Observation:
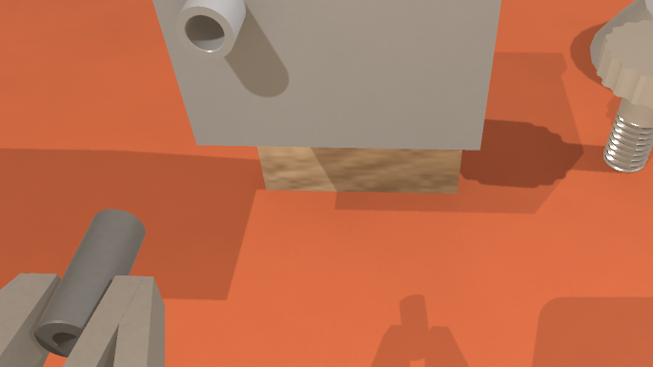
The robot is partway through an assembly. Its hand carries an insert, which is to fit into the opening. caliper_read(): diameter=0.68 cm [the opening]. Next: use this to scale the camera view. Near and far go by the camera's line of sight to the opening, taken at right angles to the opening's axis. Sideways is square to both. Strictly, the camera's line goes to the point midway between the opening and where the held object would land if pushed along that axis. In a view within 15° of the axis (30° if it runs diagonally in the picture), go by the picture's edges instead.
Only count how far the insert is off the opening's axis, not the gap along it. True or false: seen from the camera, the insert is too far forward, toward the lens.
False
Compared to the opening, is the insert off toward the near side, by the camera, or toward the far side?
Toward the far side, 1.3 mm.
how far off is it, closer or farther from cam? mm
farther, 1.3 mm
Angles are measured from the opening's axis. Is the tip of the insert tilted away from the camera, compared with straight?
Yes
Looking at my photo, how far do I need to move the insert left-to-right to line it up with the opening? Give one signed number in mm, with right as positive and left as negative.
-0.8 mm
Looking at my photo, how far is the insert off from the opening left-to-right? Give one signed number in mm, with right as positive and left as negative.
+0.8 mm
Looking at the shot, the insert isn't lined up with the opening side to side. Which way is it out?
Right
